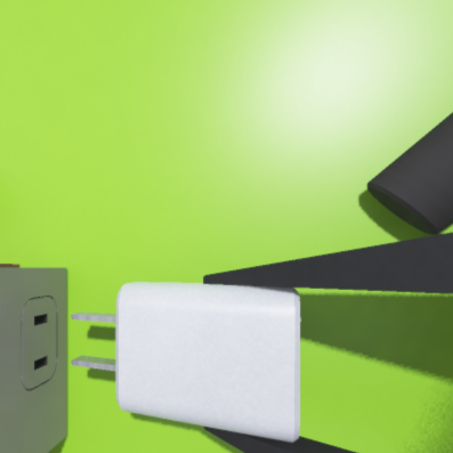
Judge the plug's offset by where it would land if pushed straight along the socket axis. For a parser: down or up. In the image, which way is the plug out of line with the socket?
up
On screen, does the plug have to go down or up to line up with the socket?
Down
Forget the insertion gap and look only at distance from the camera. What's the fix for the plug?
Move it toward the camera.
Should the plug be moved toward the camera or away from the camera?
toward the camera
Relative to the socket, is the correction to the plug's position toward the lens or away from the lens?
Toward the lens
